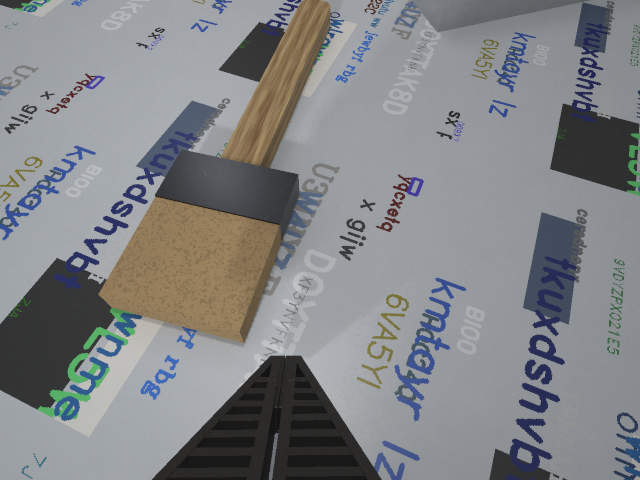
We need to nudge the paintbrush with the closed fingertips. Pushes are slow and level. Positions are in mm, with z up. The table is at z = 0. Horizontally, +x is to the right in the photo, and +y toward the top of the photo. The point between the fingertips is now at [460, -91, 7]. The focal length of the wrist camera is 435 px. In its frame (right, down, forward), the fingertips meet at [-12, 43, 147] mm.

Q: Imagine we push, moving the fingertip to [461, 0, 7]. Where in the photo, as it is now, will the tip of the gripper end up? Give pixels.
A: [296, 162]

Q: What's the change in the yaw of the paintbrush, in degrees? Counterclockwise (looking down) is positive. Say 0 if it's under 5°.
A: 0
